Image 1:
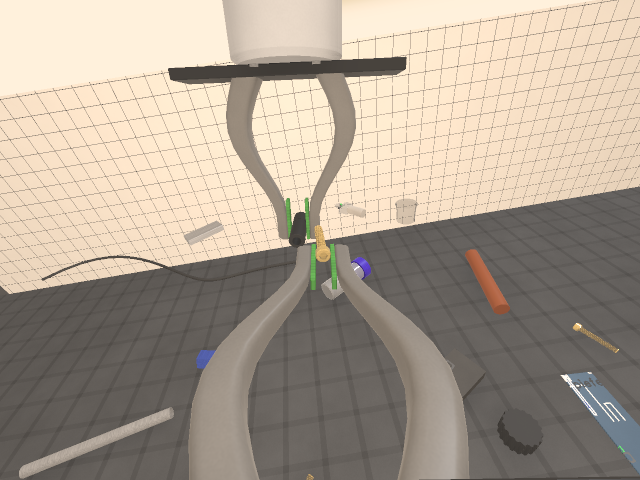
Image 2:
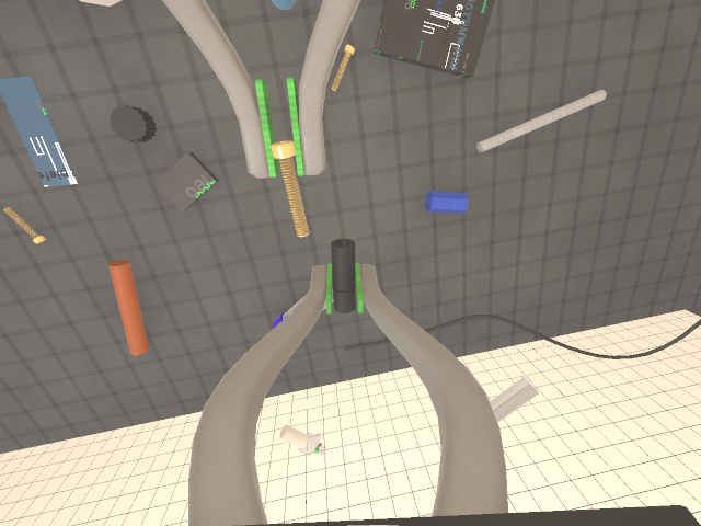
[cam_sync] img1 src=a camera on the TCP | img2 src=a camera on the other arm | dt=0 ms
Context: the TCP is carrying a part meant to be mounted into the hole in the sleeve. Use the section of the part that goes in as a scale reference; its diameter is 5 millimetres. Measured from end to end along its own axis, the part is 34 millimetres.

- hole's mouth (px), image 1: (296, 241)
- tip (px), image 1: (318, 228)
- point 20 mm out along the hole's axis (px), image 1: (293, 258)
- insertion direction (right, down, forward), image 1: [0.03, -0.52, 0.85]
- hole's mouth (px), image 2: (342, 242)
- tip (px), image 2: (303, 234)
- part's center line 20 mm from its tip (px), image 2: (291, 184)
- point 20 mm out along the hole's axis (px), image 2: (341, 198)
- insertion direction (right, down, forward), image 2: [0.01, 0.90, 0.43]
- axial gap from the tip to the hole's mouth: 10 mm
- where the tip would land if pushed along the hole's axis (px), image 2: (305, 257)
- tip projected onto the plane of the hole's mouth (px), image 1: (318, 221)
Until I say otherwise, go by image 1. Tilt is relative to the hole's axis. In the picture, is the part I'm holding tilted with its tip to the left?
Yes
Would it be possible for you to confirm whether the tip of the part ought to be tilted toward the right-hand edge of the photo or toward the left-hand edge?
It ought to be tilted toward the right-hand edge.
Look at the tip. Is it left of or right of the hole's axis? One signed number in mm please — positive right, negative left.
+13
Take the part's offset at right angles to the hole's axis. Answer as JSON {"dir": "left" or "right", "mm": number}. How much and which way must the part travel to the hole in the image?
{"dir": "left", "mm": 13}
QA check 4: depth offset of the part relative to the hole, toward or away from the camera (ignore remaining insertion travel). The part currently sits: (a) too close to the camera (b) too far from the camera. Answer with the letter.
a
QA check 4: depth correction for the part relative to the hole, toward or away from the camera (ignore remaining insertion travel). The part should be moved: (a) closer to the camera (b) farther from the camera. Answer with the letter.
b
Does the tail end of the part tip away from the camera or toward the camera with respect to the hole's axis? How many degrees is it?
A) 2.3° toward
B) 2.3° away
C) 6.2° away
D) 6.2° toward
D
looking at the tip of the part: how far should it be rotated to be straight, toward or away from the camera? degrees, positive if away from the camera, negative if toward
-6.2°
